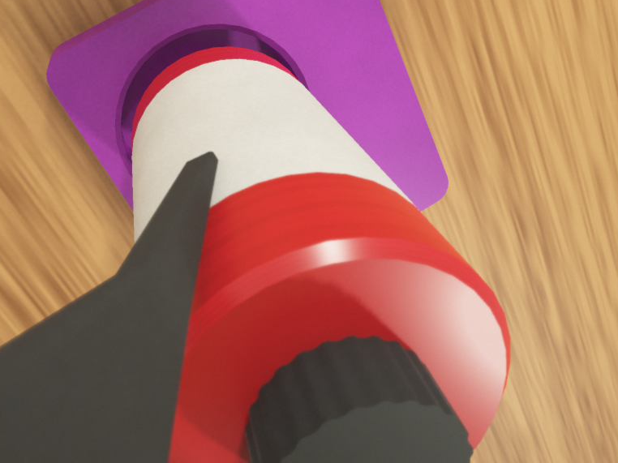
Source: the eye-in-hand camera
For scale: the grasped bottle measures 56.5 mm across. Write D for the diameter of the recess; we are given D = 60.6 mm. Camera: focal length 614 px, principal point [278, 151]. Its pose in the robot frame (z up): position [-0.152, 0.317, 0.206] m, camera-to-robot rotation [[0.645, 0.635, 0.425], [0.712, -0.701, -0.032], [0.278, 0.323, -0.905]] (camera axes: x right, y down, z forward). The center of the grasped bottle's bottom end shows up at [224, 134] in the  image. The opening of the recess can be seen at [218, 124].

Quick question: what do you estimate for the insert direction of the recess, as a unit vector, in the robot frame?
[0.00, 0.00, -1.00]
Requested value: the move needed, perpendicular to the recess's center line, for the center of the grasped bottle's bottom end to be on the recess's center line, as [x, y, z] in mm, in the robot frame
[-1.2, 0.3, 0.0]
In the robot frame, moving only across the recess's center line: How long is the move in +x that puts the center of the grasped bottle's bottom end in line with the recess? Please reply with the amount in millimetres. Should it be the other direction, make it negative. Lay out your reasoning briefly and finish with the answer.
Move right ≈ -0.6 mm, along [0.67, 0.74, 0.00]
Move down in the image ≈ -1.0 mm, along [0.74, -0.67, 0.00]
x: -0.6 × 0.67 + -1.0 × 0.74 = -1.1 mm
=> -1.1
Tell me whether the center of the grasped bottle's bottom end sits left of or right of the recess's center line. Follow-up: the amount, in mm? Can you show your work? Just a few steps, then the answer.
Leading end at [224, 134], recess at [218, 124]
Gap along the axis ≈ 7.4 mm
Pushed straight in, it lands at [220, 127]
Its miss has a component of 1.8 px right
Scale that way ≈ 3.07 px/mm
Offset = 1.8 / 3.07 = 0.6 mm
=> Right, 0.6 mm
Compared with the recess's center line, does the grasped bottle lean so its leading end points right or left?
Right
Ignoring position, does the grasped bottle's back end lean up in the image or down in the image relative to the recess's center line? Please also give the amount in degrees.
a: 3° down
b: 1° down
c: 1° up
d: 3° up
a
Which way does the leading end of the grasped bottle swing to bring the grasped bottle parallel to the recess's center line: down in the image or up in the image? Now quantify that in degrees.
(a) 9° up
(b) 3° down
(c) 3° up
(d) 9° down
b
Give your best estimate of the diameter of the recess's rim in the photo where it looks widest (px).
188 px
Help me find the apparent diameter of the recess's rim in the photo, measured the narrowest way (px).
177 px
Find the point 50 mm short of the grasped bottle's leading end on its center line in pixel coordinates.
[255, 208]
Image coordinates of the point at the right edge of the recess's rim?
[307, 117]
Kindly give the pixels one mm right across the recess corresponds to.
3.1
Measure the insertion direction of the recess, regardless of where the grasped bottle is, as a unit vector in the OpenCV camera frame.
[-0.28, -0.32, 0.90]
